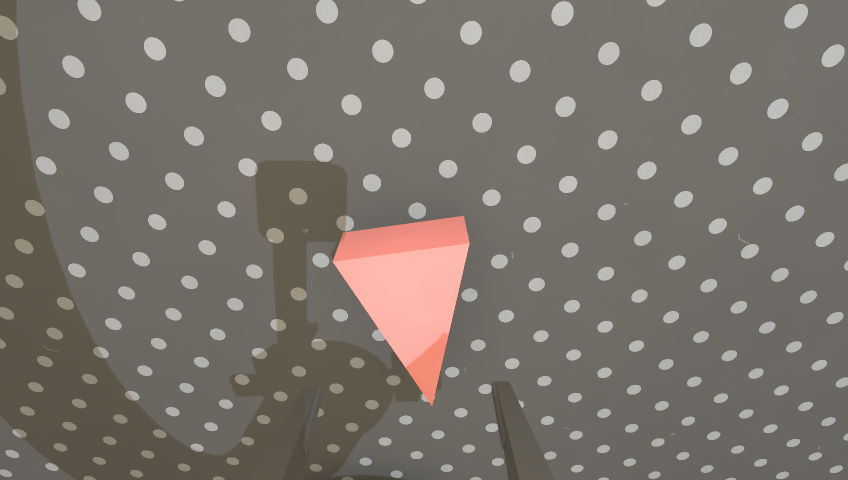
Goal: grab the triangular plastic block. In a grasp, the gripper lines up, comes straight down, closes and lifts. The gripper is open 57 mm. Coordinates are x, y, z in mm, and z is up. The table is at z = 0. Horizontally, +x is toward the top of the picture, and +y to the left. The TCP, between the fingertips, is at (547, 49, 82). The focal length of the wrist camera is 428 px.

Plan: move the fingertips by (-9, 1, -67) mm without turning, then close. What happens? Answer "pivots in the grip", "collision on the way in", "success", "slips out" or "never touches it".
success

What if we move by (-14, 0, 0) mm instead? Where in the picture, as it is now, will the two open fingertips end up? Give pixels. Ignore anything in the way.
(326, 419) and (488, 414)

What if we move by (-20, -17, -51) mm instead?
(385, 335) and (508, 331)

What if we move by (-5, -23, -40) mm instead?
(397, 324) and (532, 319)

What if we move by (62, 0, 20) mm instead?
(272, 264) and (524, 254)
